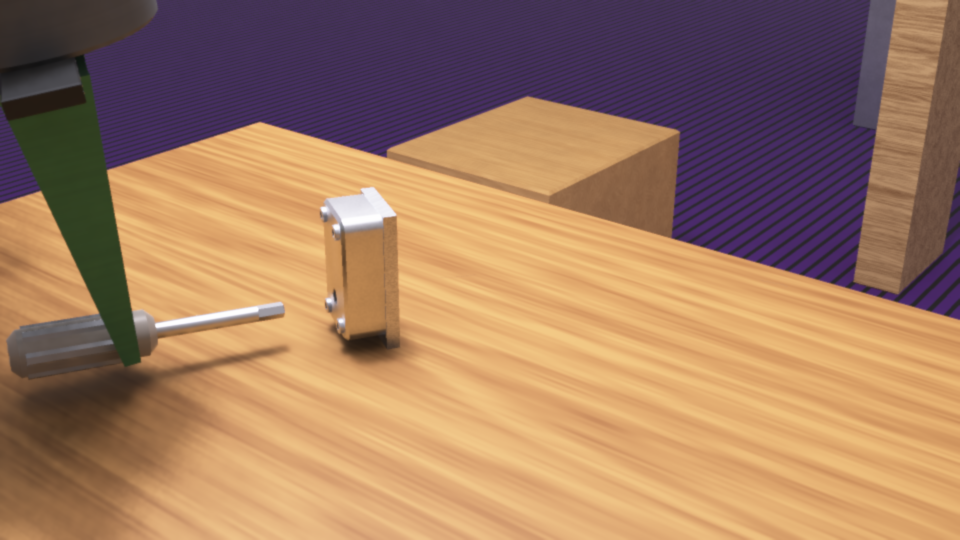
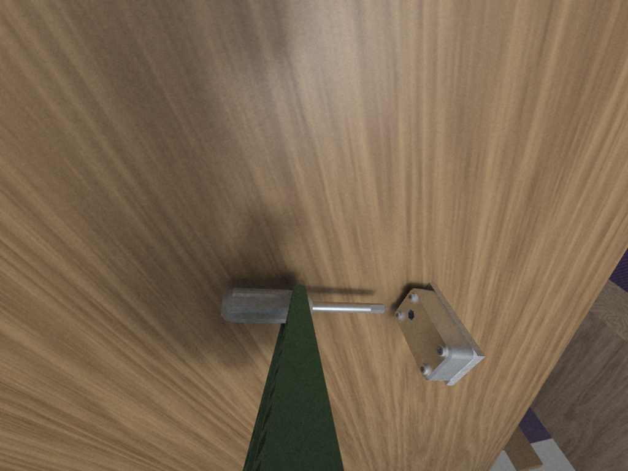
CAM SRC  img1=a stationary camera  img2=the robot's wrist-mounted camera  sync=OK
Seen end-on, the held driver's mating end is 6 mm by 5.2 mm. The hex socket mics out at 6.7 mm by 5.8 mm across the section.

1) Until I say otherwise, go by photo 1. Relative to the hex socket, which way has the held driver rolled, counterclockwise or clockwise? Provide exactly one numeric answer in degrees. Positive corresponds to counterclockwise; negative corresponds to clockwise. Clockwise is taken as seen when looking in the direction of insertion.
0

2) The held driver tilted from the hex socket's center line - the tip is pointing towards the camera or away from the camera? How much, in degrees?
5 degrees away

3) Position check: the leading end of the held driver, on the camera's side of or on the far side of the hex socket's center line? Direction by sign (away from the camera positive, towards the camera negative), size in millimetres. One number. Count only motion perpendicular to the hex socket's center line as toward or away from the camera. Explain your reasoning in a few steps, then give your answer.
Photo 1: tip at (283,309), hex socket at (334,296)
Photo 2: tip at (383,308), hex socket at (410,314)
Let g be the gap along the axis, d the offset away from photo 1's camera, and s the offset downward in photo 1
s ≈ 2.0 mm
In photo 1 it looks 19.6 mm out along the axis: 0.98 g + 0.2 d = 19.6
In photo 2 it looks -2.2 mm across the axis (down is positive): -0.93 d - 0.37 s = -2.2
Solving: g = 19.7 mm, d = 1.6 mm
=> 1.6

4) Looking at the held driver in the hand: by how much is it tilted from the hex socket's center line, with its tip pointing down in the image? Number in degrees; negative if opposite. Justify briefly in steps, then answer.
Tip at (283,309)
50 mm back along its center line: (146,332)
If it were straight, that would be at (145,330)
The difference has a component of 1.7 px down in the image
At about 2.8 px/mm, that's 1.7 / 2.8 = 0.6 mm
Its tail end leans asin(0.6 / 50) = 1° that way, so its tip points up in the image
=> -1
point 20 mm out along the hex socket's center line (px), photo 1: (282,304)
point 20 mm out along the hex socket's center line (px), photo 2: (383,311)
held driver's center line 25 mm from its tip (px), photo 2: (345,307)
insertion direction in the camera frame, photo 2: [0.94, 0.17, 0.28]
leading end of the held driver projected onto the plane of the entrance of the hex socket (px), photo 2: (409,311)
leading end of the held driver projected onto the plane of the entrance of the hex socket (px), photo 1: (334,301)

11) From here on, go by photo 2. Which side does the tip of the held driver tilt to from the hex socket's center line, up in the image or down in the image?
up
